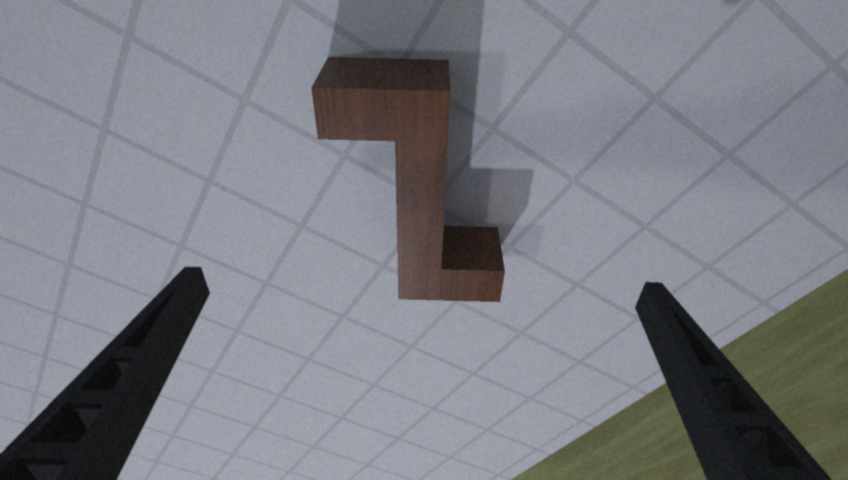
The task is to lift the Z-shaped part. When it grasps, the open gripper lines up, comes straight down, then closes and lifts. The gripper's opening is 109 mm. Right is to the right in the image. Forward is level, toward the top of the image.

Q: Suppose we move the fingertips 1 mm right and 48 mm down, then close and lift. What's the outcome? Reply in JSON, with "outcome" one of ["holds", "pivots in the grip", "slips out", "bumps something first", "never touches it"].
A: {"outcome": "holds"}

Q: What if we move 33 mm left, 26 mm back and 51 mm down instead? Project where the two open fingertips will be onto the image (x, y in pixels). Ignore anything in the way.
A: (185, 236) and (483, 246)
